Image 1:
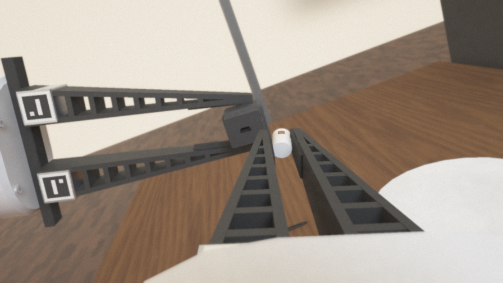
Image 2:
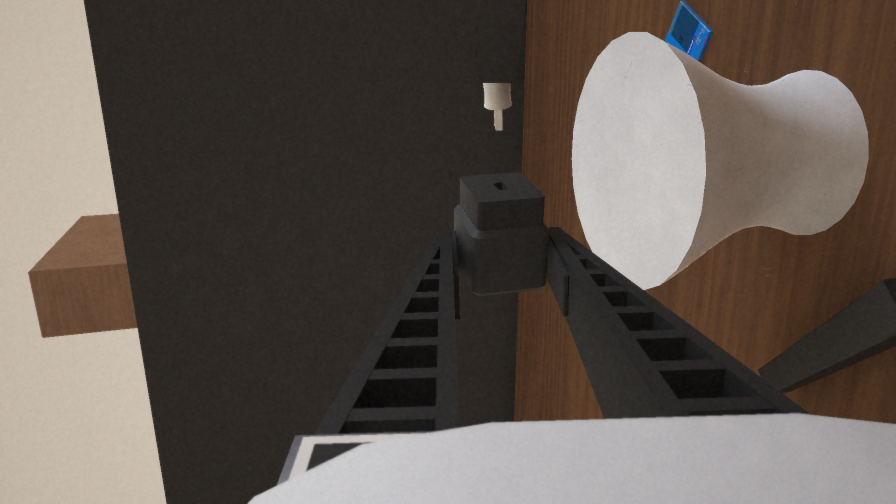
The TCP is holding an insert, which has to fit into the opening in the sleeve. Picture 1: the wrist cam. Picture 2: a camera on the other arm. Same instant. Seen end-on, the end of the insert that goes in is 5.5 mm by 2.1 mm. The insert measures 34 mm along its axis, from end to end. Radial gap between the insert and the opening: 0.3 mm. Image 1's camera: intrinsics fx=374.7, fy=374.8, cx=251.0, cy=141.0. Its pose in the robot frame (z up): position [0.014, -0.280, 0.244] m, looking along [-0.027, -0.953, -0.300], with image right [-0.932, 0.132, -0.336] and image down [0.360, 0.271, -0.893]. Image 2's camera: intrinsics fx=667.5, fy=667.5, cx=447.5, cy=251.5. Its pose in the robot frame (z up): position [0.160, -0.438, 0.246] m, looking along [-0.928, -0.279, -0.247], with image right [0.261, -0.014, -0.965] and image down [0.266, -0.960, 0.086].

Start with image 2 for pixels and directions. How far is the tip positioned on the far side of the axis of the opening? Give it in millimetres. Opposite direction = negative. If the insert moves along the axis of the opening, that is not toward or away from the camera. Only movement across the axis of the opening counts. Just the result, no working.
18.2
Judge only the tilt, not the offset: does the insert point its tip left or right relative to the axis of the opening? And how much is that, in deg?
4 deg right
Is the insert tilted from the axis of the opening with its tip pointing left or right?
right
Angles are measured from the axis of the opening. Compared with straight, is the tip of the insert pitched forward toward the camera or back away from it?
The tip is pitched back away from the camera.
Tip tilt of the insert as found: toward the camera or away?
As found, the tip is tilted 4° away from the camera.
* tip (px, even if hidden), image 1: [281, 133]
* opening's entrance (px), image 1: [245, 129]
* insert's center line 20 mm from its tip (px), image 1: [281, 142]
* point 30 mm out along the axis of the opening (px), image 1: [243, 147]
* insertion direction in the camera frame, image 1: [0.01, -0.29, 0.96]
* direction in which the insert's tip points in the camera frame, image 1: [0.08, -0.23, 0.97]
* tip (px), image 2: [498, 128]
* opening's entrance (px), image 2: [500, 186]
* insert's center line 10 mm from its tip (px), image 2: [497, 89]
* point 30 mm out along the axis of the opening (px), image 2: [504, 58]
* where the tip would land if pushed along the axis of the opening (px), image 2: [497, 164]
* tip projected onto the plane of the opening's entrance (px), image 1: [280, 128]
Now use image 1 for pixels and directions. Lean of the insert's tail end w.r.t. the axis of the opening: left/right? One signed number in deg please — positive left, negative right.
4
